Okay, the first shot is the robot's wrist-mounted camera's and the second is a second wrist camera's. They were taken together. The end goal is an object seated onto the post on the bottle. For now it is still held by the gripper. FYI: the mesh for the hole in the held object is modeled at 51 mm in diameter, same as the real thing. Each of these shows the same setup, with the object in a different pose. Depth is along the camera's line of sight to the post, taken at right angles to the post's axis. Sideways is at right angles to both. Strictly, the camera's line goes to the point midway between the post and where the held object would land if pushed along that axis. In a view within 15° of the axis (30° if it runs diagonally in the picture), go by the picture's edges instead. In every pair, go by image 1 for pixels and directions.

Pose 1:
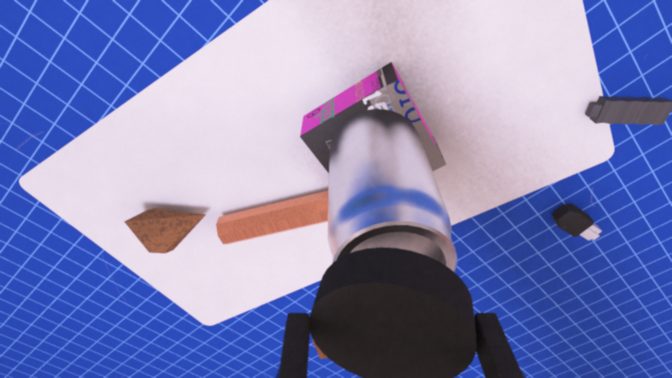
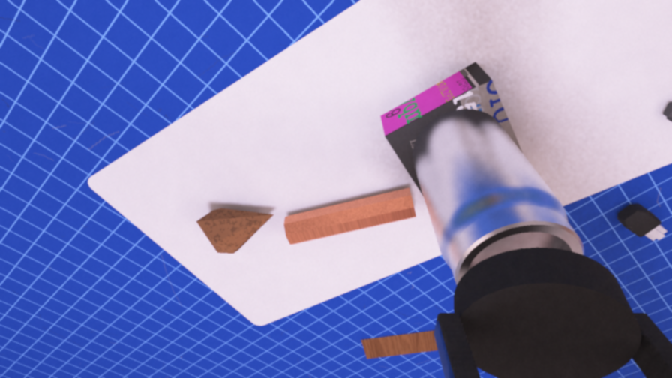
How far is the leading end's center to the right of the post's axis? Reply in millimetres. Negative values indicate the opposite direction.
-2.4

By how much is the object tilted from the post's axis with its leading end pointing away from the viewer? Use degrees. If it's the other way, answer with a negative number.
2.4

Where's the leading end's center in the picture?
(393, 302)

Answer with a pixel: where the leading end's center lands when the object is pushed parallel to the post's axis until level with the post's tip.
(387, 265)

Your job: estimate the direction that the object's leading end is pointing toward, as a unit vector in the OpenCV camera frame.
[0.21, -0.57, 0.80]

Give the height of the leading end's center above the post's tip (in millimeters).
18.1 mm

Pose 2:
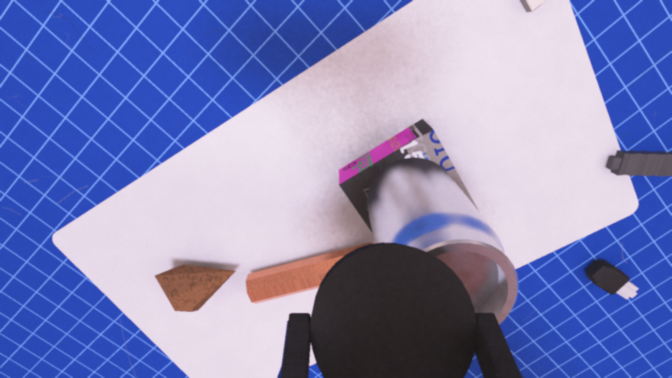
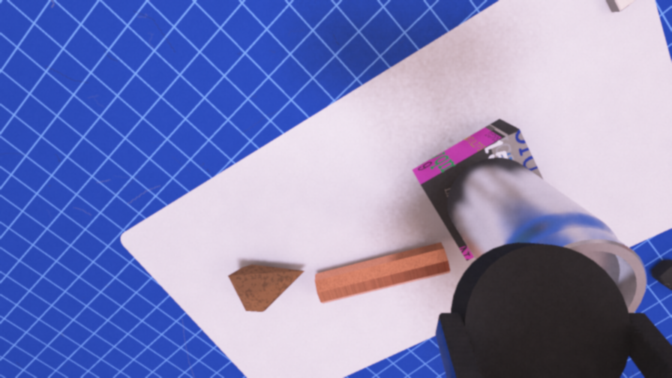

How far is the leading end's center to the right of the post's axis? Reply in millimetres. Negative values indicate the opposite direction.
-26.8

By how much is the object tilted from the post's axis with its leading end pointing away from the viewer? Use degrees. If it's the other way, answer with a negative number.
25.9

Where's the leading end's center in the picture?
(386, 317)

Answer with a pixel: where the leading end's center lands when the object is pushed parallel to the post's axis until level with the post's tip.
(382, 295)

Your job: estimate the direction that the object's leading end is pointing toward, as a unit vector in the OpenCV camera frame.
[-0.01, 0.09, 1.00]

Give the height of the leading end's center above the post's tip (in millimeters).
12.4 mm

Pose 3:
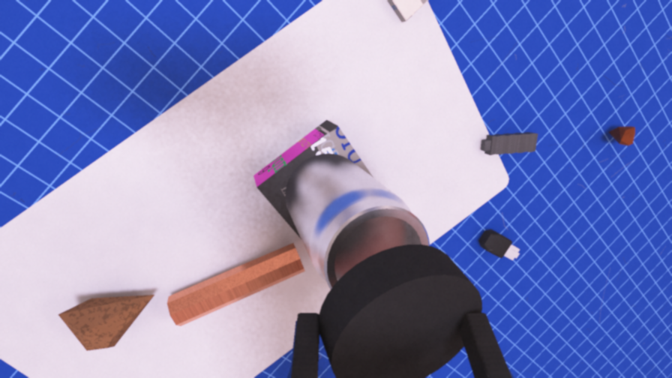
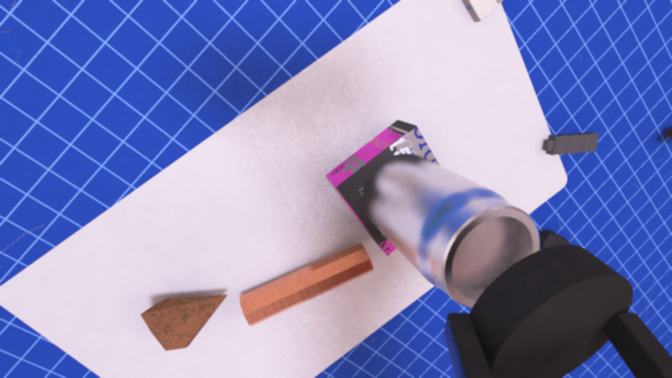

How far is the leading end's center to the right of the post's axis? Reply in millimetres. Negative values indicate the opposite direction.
-7.2

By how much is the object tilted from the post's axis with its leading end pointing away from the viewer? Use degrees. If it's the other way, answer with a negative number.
-12.4

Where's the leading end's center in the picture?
(390, 304)

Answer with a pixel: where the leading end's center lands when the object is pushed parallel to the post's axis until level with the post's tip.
(361, 263)

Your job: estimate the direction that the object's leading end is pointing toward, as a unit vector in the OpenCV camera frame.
[-0.32, -0.49, 0.81]

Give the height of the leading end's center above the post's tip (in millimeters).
31.4 mm

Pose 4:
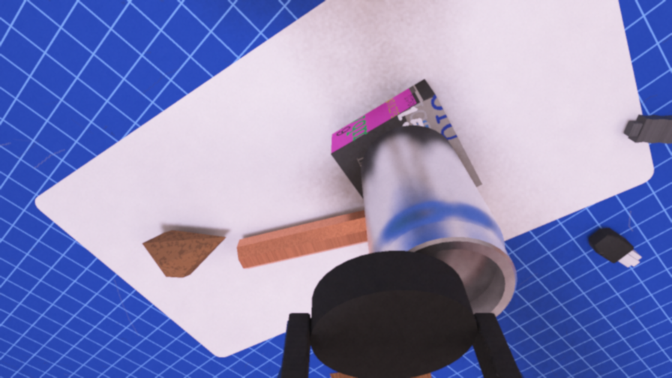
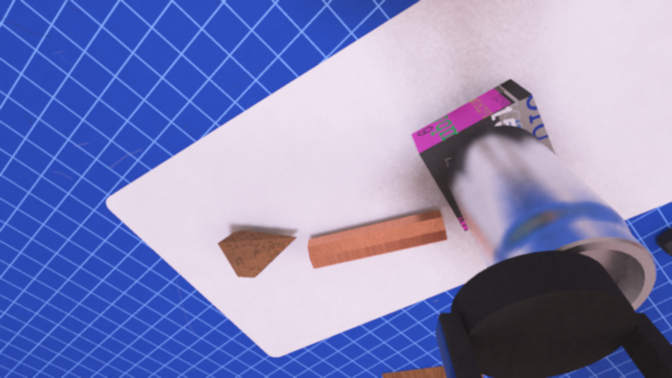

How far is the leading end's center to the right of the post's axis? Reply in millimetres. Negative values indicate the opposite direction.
-21.7

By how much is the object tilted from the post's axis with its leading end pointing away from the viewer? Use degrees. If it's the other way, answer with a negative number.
-7.7

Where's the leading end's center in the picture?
(387, 301)

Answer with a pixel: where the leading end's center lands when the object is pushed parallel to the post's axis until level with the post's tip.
(386, 292)

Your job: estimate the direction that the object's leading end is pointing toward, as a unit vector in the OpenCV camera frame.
[-0.02, -0.62, 0.78]

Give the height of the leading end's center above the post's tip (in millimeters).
4.0 mm

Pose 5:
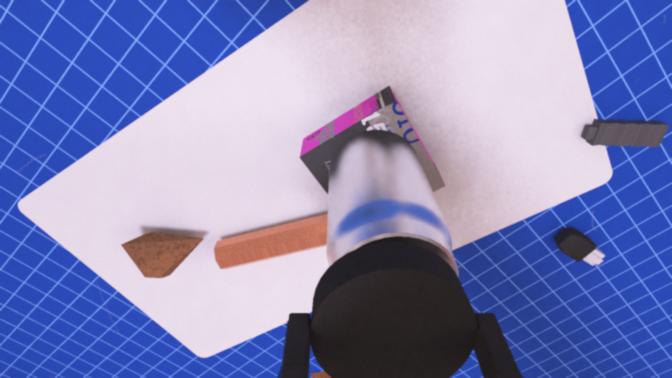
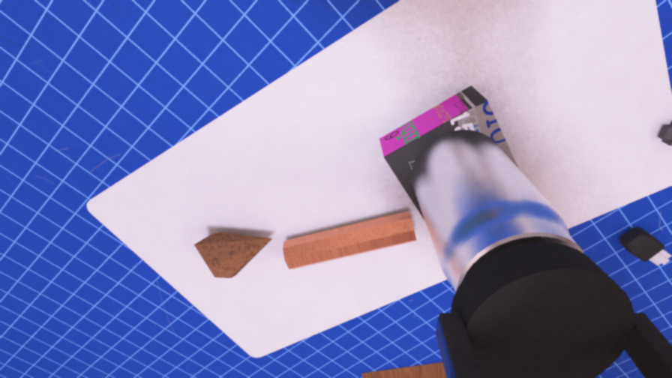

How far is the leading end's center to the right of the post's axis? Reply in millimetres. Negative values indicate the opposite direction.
-3.9

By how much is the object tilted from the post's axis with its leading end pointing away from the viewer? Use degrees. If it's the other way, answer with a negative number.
6.4

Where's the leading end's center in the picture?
(387, 305)

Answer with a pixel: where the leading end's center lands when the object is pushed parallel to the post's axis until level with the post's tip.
(383, 281)

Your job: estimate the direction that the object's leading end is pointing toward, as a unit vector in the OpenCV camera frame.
[0.00, -0.40, 0.91]

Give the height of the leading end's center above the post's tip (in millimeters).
12.4 mm
